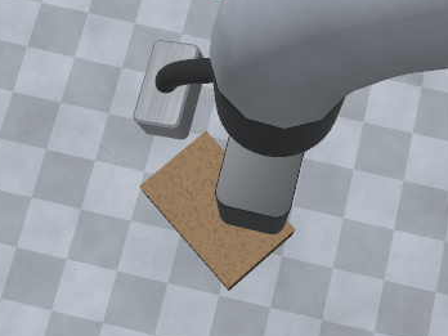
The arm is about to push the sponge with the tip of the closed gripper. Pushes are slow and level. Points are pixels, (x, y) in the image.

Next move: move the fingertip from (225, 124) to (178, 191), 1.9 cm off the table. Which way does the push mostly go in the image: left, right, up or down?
down

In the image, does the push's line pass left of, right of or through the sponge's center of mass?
Left of it

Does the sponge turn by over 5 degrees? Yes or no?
Yes
